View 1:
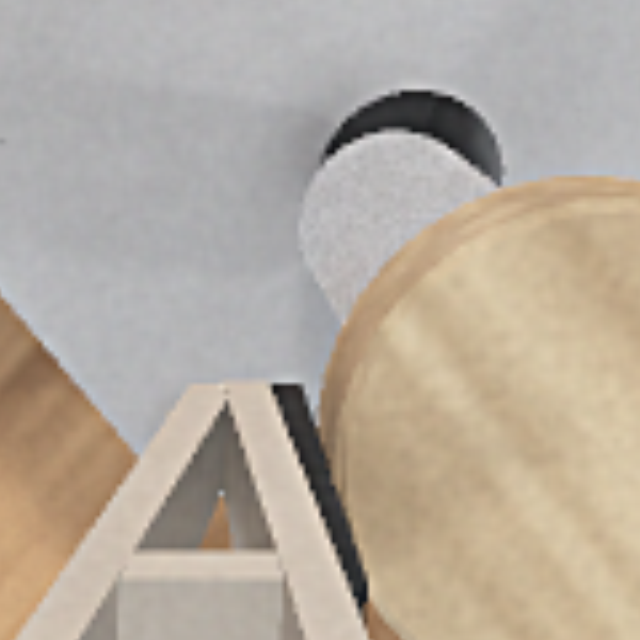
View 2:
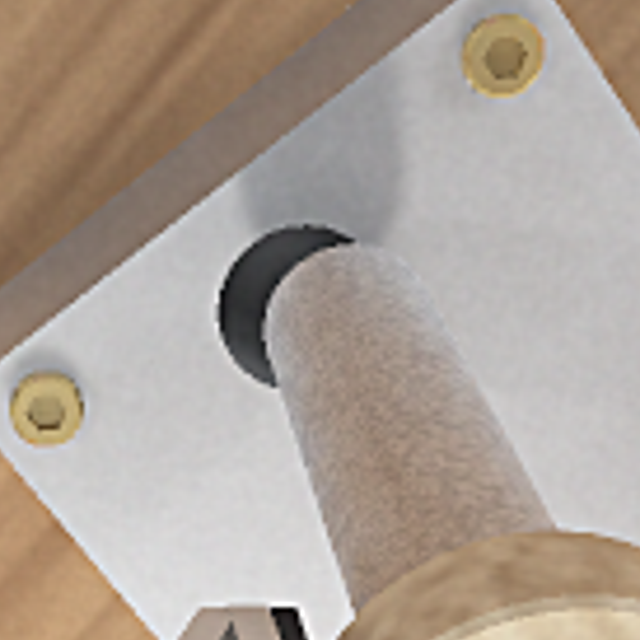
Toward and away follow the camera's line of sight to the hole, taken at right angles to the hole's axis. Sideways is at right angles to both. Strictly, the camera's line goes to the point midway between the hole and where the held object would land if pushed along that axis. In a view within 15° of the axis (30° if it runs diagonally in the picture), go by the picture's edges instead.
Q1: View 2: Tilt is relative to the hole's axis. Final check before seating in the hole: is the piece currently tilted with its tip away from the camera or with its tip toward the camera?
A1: It is tilted with its tip 8° toward the camera.
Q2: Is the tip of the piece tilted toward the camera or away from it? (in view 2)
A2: toward
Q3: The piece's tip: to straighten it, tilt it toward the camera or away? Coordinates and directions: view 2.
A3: Away, by 8°.
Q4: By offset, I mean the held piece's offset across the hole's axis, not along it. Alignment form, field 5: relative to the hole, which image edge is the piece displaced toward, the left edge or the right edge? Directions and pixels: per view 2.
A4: Right edge
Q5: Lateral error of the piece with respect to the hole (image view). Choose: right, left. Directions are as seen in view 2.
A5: Right
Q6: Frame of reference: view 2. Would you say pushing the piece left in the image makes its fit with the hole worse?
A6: No
